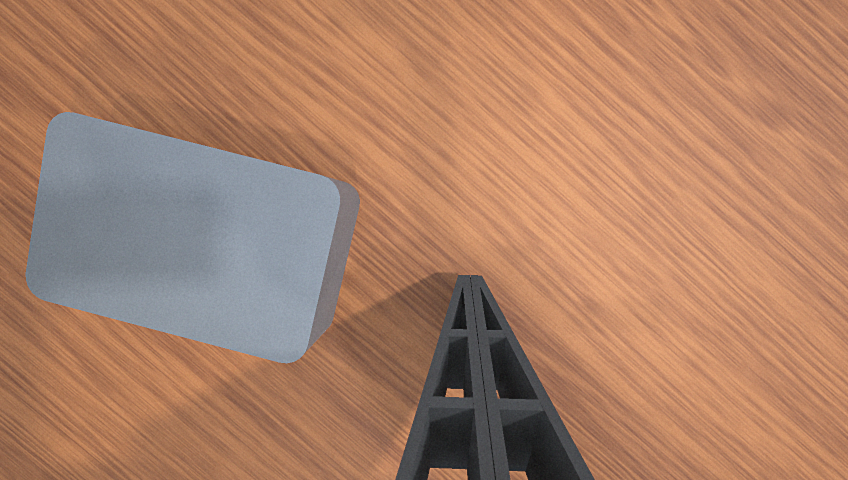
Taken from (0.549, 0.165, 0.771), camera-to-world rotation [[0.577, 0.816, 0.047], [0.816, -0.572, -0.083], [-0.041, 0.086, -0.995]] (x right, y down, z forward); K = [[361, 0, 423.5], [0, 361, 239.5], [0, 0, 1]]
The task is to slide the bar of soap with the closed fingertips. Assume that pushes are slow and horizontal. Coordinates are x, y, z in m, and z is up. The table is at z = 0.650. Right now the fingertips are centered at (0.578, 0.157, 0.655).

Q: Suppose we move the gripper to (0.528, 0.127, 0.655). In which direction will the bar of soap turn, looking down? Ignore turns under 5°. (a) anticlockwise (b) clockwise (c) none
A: a

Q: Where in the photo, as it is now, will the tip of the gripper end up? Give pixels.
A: (304, 221)

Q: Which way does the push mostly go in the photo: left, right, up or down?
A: left

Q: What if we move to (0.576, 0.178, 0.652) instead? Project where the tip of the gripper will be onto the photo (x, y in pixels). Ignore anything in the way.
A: (517, 252)
